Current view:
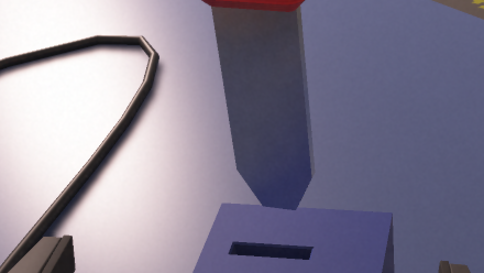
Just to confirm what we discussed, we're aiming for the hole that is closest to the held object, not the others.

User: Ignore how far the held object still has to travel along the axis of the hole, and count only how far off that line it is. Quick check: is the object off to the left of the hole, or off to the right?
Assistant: It's off to the right.
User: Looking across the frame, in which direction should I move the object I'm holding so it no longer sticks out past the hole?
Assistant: To the left.
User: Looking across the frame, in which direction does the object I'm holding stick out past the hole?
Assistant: To the right.
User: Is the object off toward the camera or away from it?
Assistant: away
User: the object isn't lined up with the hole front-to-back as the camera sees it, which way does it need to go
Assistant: forward, toward the camera
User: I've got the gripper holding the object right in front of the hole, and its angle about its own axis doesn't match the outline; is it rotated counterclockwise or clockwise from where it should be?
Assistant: It's rotated 6.2° clockwise from where it should be.
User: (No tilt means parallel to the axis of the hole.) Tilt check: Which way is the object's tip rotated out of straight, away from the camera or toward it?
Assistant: The tip is rotated 3.0° toward the camera.
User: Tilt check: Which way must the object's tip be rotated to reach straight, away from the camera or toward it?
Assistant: The tip must be rotated 3.0° away from the camera.
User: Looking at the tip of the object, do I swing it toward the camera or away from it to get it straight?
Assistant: Away
